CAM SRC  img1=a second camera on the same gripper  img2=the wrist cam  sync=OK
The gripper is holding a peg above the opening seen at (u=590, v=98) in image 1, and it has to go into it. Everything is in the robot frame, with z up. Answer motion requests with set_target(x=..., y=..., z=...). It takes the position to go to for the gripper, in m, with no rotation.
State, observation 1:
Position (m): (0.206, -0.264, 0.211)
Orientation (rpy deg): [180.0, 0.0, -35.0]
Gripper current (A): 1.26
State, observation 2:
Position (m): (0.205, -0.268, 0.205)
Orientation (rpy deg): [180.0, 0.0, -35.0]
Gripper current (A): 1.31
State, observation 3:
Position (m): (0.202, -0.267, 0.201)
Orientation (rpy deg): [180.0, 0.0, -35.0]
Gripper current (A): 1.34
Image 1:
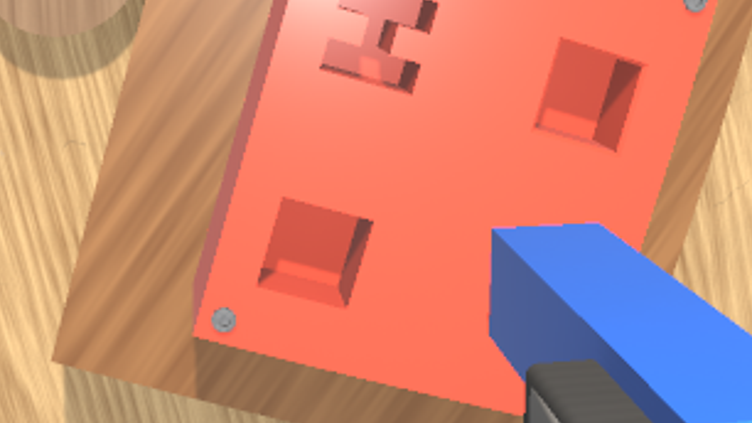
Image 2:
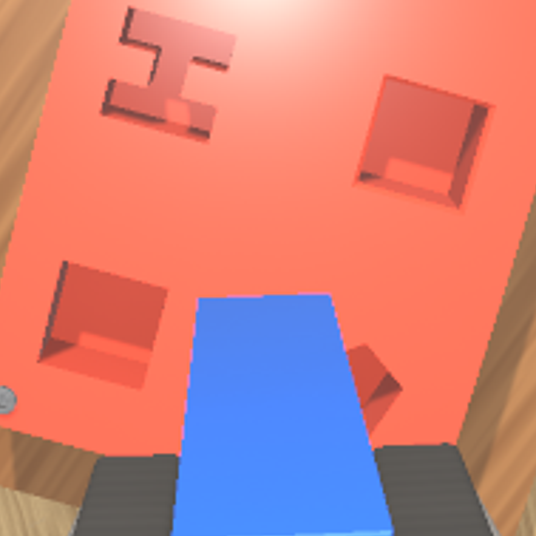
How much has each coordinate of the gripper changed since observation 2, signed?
(-0.003, 0.001, -0.004)
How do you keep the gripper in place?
set_target(x=0.202, y=-0.267, z=0.201)
